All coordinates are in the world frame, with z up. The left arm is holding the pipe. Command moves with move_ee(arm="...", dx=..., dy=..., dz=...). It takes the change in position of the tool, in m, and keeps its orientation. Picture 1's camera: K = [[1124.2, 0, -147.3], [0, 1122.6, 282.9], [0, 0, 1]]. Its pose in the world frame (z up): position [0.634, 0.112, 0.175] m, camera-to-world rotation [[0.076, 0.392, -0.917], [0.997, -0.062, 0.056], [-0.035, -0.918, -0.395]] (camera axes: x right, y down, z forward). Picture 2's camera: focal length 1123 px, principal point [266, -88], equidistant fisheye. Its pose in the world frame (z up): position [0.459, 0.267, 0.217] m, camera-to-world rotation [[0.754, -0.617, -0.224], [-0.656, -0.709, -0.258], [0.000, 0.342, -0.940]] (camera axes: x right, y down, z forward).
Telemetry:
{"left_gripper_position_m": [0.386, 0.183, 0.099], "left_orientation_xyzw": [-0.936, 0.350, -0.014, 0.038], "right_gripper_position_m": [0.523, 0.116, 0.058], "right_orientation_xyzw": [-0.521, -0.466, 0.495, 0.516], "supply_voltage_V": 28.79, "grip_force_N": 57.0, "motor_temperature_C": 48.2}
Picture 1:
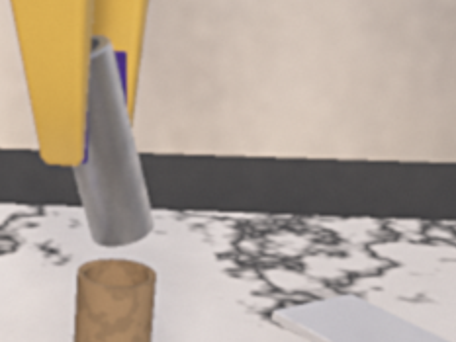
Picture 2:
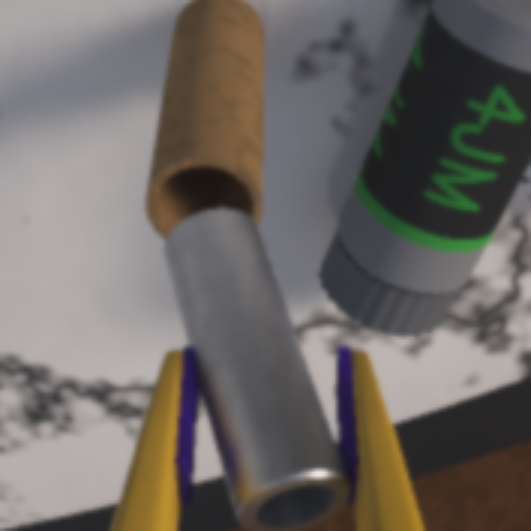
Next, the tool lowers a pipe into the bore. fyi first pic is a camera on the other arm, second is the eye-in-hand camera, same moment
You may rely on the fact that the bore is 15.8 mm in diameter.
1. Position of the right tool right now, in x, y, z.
[0.523, 0.116, 0.058]
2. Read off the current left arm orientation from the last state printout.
[-0.936, 0.350, -0.014, 0.038]
